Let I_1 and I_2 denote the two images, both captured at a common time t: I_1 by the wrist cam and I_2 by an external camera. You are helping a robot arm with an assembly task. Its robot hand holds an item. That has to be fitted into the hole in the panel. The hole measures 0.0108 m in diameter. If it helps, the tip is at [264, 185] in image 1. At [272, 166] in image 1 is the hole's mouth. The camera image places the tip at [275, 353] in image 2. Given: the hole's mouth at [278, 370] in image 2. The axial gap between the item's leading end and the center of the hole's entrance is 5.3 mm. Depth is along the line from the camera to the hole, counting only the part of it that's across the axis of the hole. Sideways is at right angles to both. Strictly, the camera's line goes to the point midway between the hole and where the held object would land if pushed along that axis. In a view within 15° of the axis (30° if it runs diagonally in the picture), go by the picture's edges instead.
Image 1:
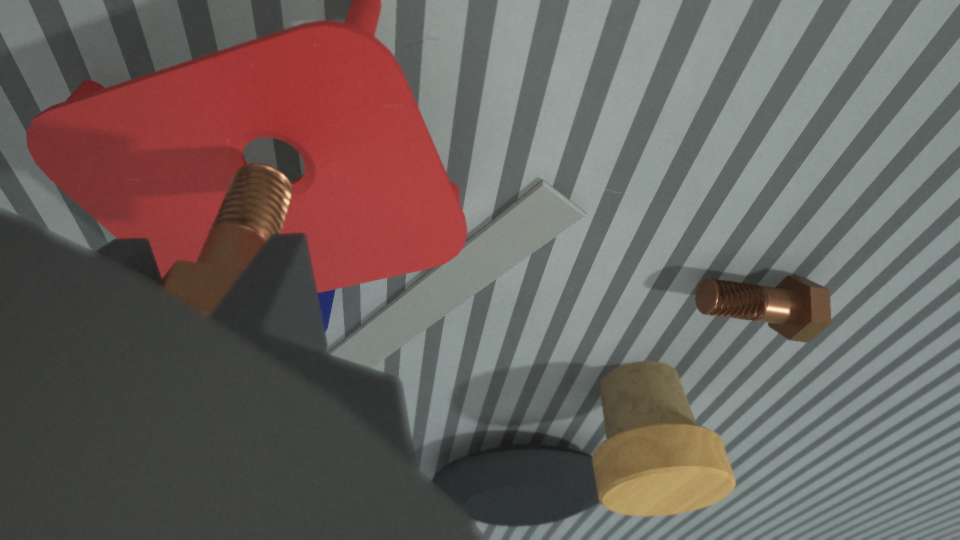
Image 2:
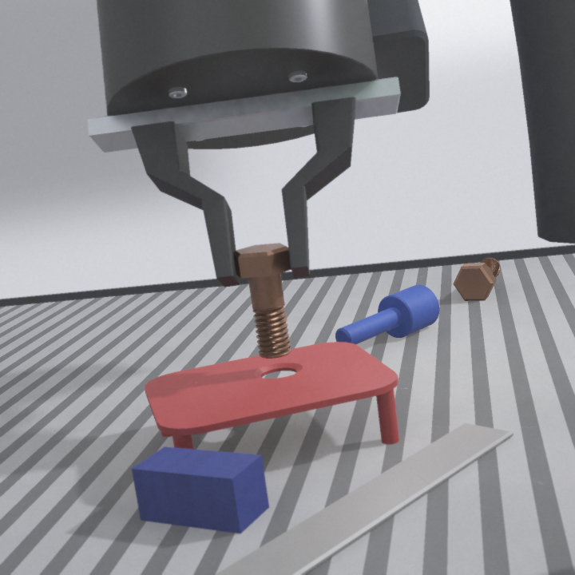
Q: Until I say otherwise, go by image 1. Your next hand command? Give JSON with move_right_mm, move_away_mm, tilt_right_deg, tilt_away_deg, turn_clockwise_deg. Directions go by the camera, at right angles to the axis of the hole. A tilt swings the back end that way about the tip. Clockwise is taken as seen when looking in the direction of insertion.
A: {"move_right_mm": 0.2, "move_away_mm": -0.1, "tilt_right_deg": 0, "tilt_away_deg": 0, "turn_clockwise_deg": 0}
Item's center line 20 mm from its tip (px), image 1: [231, 272]
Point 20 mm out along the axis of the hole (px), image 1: [242, 246]
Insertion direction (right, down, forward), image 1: [-0.02, -0.75, 0.67]
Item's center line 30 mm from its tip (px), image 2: [261, 255]
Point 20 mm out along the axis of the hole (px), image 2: [269, 306]
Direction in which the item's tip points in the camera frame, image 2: [0.13, 0.97, 0.20]
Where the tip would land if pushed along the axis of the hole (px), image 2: [277, 370]
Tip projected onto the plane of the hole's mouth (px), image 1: [271, 166]
